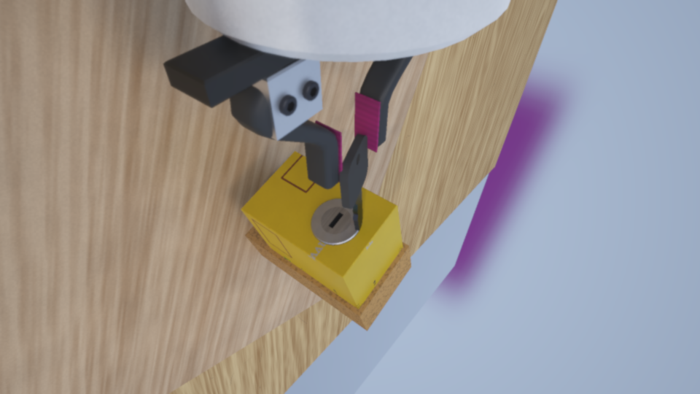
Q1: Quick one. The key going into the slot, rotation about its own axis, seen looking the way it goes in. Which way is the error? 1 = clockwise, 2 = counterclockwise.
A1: 2
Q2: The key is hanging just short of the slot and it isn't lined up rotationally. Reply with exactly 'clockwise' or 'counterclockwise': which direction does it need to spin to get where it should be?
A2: clockwise
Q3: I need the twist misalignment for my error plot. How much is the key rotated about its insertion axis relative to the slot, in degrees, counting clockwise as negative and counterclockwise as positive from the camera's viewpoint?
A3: 19°
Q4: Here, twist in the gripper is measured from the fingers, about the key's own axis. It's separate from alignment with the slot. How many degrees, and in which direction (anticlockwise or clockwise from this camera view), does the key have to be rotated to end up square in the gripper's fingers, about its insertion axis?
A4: 19°, clockwise
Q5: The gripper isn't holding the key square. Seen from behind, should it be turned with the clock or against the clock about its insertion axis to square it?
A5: It should be turned with the clock.
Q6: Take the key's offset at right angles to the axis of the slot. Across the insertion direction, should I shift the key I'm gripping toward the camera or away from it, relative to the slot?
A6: I should shift it away from the camera.
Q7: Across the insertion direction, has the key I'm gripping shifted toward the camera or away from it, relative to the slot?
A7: It has shifted toward the camera.
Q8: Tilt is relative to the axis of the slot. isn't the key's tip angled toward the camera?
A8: yes
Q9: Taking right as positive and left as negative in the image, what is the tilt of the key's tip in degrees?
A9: -9°
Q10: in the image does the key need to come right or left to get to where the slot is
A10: left
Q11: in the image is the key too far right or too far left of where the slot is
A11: too far right
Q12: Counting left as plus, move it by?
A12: 8 mm
